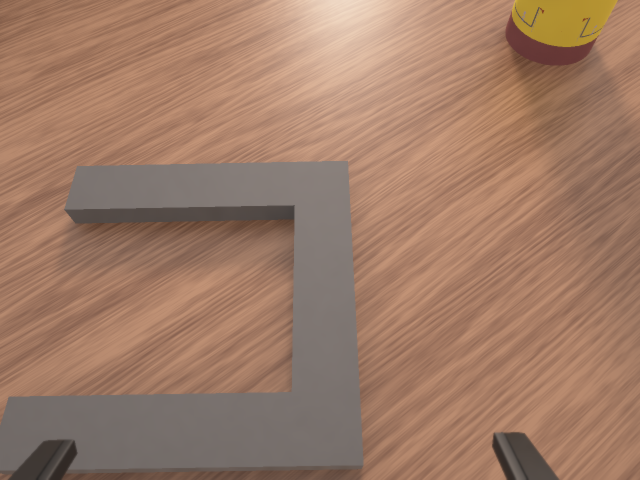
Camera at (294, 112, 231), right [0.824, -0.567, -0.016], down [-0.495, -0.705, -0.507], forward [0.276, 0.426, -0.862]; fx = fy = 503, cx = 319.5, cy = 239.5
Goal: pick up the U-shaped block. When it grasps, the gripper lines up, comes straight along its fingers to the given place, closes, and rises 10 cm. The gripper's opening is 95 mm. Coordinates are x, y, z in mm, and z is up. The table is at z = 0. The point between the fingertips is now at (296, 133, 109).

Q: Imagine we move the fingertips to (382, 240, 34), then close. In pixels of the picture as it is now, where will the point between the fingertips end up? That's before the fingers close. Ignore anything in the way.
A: (326, 170)

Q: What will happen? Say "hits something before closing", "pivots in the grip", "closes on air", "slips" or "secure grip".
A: closes on air
